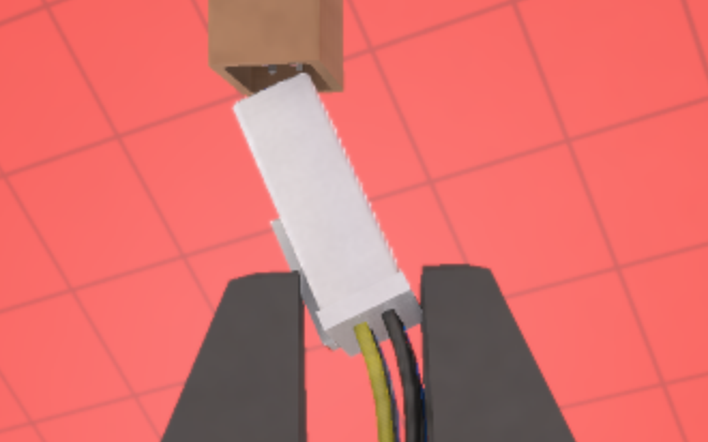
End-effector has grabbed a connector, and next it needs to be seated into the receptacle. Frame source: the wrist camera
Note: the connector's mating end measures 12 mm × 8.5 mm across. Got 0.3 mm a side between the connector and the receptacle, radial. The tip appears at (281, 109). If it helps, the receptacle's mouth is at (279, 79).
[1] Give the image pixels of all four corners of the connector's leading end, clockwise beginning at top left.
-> (230, 103), (305, 69), (329, 114), (260, 145)

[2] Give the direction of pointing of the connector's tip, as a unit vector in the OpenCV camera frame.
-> [-0.43, -0.84, 0.34]

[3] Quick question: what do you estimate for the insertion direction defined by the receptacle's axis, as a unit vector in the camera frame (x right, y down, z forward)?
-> [-0.04, -0.99, 0.16]

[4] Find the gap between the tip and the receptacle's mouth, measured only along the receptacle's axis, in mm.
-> 2.9 mm

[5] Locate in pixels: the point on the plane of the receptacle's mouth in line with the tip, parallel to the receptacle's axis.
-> (281, 83)

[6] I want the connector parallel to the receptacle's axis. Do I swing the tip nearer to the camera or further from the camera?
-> Nearer

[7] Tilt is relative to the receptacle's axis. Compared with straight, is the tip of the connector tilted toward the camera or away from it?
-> The tip is tilted 17° away from the camera.

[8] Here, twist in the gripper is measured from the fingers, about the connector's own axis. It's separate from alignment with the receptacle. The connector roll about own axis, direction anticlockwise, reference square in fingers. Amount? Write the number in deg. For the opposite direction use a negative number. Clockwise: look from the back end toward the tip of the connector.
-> 10

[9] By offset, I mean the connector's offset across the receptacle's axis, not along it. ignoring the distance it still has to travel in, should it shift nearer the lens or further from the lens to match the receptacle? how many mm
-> nearer the lens, 1.8 mm

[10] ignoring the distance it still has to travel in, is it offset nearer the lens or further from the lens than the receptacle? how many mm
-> further from the lens, 1.8 mm

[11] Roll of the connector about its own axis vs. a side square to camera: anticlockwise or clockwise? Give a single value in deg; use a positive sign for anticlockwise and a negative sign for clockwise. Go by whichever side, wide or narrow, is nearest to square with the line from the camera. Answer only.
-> 3

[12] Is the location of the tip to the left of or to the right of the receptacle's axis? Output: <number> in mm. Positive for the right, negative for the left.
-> 0.2

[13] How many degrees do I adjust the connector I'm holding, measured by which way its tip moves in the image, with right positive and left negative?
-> 21°

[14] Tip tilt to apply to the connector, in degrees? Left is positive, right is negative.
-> -21°
